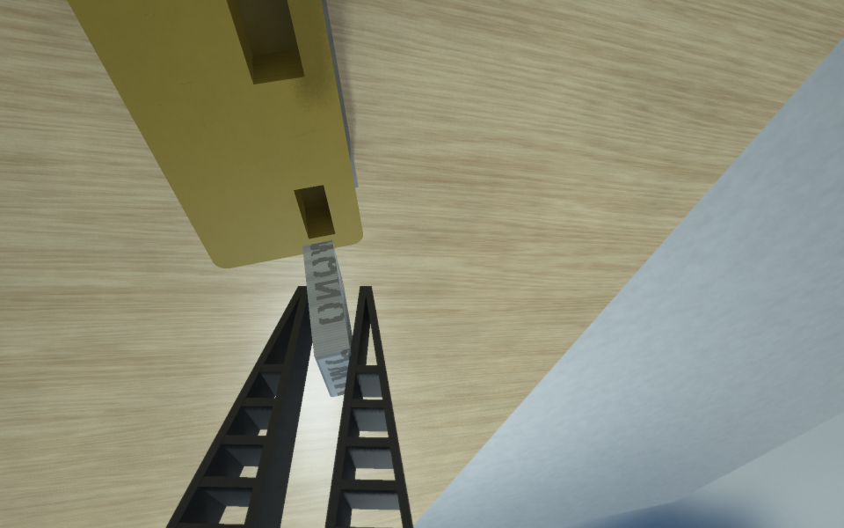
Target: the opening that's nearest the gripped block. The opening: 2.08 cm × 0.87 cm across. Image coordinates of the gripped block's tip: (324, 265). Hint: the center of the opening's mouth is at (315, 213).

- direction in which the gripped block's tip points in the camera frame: [-0.23, -0.74, 0.63]
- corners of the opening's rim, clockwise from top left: (293, 190), (323, 184), (335, 234), (308, 239)
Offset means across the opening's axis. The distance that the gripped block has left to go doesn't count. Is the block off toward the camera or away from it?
toward
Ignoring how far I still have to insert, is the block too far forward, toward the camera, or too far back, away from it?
It's too far forward.
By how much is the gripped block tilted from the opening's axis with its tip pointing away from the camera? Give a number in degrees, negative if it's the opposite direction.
0
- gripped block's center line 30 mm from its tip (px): (337, 359)
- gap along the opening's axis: 22.5 mm
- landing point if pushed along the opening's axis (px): (316, 210)
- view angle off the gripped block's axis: 49 deg
